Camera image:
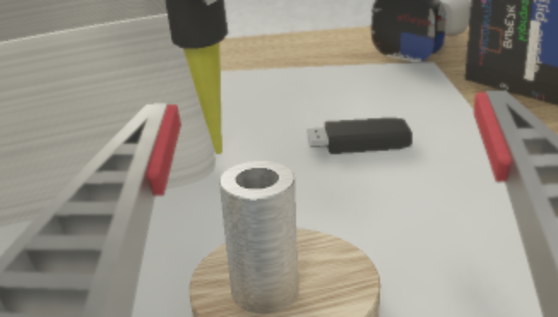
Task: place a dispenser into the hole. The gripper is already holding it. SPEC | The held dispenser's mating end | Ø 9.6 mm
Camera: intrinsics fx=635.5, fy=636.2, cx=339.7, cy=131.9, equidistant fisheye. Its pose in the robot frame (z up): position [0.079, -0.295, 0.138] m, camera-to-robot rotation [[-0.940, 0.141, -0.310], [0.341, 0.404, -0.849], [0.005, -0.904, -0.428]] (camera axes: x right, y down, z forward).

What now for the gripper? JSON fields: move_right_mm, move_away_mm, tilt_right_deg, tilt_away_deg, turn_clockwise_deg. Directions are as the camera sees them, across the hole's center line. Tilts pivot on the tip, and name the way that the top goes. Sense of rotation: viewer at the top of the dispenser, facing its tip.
{"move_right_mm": 9.7, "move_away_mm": 2.5, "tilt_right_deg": 4, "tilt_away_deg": 2, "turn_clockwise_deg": 0}
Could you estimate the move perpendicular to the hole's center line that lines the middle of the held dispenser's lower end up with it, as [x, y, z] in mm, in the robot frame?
[-10.0, -0.9, 0.0]
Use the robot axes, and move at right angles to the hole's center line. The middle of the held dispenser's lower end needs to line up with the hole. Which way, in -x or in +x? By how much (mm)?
-x, 10.0 mm
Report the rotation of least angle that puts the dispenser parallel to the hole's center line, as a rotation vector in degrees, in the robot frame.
[1, -5, 0]
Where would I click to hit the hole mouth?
(257, 178)
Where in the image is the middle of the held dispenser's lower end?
(219, 152)
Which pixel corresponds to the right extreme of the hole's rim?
(279, 176)
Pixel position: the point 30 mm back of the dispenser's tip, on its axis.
(201, 45)
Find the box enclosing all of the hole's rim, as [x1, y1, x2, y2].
[234, 167, 278, 189]
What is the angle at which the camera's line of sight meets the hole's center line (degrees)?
60.7 degrees
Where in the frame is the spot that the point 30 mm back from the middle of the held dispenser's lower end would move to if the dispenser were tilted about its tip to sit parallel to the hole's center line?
(210, 42)
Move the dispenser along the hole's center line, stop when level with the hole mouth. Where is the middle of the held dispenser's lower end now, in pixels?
(222, 185)
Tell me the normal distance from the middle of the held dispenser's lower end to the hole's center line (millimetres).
10.0 mm
